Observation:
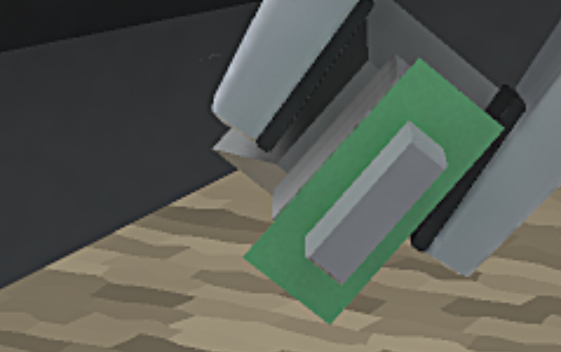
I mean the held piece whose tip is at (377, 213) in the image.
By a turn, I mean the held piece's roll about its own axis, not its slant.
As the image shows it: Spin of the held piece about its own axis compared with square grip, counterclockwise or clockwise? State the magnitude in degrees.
5.9 degrees clockwise

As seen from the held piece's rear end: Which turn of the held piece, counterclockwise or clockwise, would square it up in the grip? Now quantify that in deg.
5.9 degrees clockwise

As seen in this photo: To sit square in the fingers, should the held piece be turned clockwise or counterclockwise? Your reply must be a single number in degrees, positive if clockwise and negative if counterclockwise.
-5.9
